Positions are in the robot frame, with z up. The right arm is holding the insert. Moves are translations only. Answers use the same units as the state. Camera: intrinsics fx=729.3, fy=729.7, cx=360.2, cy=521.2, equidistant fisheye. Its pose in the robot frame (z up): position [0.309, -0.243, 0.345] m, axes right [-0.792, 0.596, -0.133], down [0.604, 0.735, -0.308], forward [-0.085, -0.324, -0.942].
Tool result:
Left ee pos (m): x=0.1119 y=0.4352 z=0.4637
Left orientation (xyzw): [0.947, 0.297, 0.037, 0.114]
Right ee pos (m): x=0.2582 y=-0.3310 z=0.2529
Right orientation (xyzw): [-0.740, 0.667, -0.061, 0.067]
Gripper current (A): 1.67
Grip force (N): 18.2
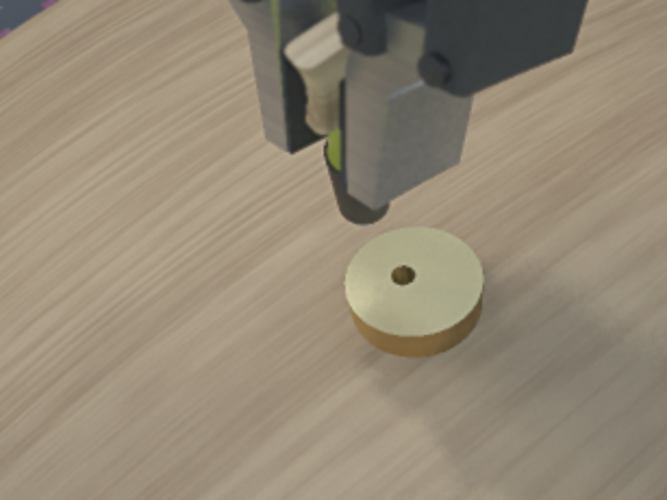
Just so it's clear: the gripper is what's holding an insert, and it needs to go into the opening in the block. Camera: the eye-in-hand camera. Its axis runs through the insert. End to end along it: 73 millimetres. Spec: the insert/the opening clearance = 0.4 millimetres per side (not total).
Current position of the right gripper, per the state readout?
x=0.2582 y=-0.3310 z=0.2529
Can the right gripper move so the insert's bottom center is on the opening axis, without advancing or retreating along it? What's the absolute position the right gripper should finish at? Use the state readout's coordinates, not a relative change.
x=0.2532 y=-0.3270 z=0.2529
